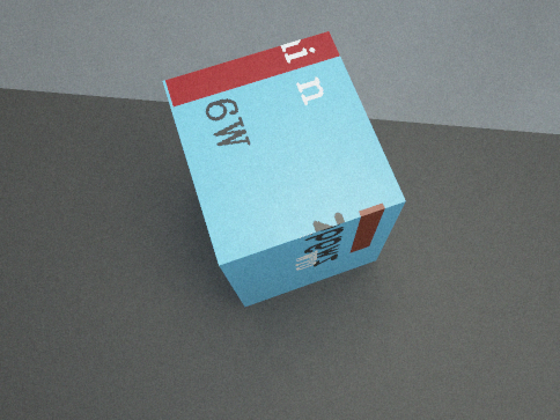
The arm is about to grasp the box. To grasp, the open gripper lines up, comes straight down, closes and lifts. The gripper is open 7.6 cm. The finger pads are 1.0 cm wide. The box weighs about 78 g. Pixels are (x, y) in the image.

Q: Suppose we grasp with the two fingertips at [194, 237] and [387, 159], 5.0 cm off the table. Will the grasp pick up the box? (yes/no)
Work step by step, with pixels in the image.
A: Way in: clear.
The fingers overlap it by 2.7 cm from their tips.
Width at the pads: 6.0 cm
Once gripped, the pads press on it head-on.
Weight: about 78 g
Center of mass: [282, 182], 1.1 cm horizontally from the middle of where it's gripped
The pads can hold that.
Answer: yes
